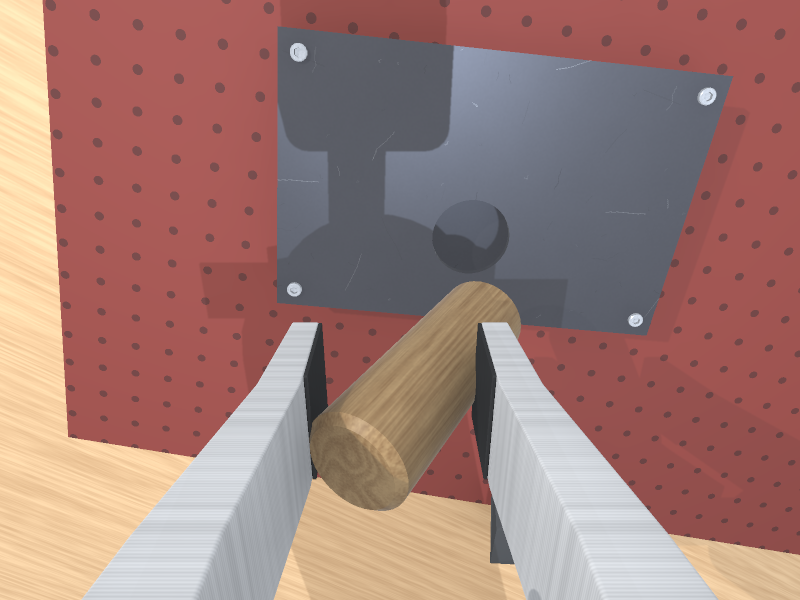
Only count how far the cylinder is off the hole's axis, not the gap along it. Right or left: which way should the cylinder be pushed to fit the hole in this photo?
It should be pushed to the right.
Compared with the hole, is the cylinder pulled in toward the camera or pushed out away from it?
Pushed out
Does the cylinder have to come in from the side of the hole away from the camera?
Yes
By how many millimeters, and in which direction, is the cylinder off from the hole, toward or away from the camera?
9 mm away from the camera
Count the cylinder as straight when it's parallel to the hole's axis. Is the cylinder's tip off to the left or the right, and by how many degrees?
The right, 29°
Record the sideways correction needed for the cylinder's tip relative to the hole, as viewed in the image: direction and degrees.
Left, 29°
